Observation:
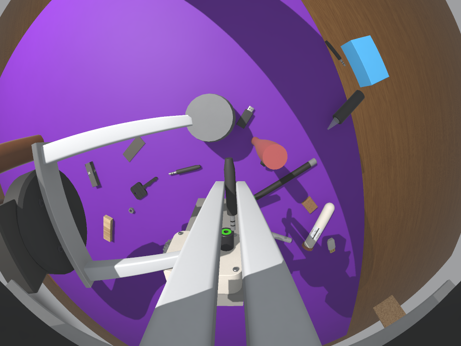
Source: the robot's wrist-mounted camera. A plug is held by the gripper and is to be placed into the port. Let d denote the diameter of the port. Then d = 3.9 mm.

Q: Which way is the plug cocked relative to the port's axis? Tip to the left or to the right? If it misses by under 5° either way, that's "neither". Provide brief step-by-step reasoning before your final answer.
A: Tip at (233, 229)
50 mm back along its center line: (229, 162)
If it were straight, that would be at (233, 162)
The difference has a component of 4.7 px to the left
At about 1.6 px/mm, that's 4.7 / 1.6 = 2.9 mm
Its back end leans asin(2.9 / 50) = 3° that way, so its tip points to the right
=> neither
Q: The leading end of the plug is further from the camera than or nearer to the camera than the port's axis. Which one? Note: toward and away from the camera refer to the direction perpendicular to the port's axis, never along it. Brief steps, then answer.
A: Tip at (233, 229), port at (226, 231)
Gap along the axis ≈ 6.8 mm
Pushed straight in, it lands at (233, 237)
Its miss has a component of 5.7 px nearer to the camera
Scale that way ≈ 0.75 px/mm
Offset = 5.7 / 0.75 = 7.6 mm
=> Nearer
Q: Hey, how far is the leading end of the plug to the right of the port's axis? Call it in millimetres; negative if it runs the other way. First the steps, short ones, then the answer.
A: Tip at (233, 229), port at (226, 231)
Gap along the axis ≈ 6.8 mm
Pushed straight in, it lands at (233, 237)
Its miss has a component of 7.1 px to the right
Scale that way ≈ 1.31 px/mm
Offset = 7.1 / 1.31 = 5.4 mm
=> 5.4
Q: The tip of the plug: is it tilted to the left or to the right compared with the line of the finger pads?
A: Right
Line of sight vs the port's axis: 55°
